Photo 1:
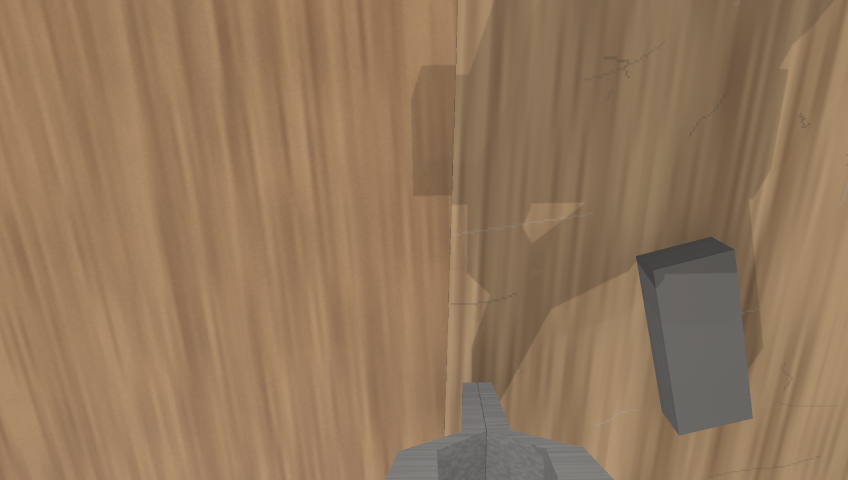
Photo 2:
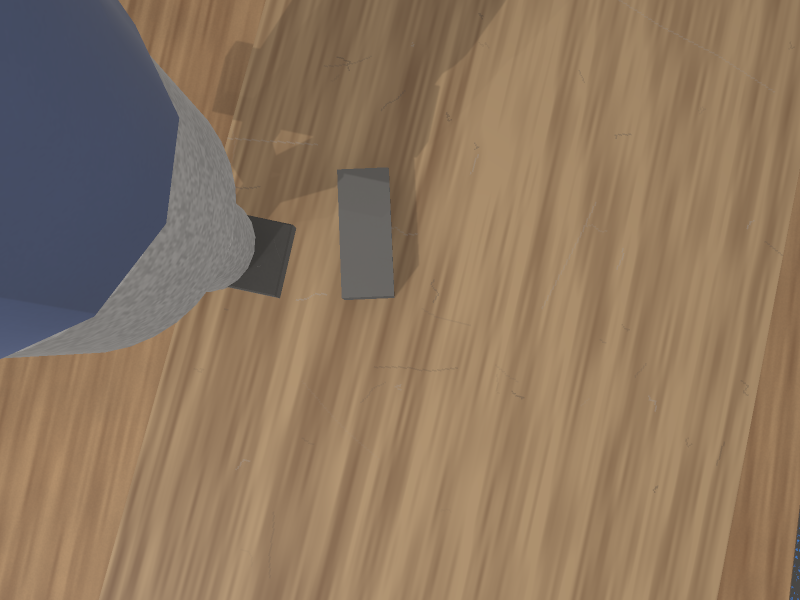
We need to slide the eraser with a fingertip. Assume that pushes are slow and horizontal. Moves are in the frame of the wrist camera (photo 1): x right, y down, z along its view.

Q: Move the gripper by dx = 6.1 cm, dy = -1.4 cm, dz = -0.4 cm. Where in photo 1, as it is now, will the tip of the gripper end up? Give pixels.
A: [693, 366]

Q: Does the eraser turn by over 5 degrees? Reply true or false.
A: true
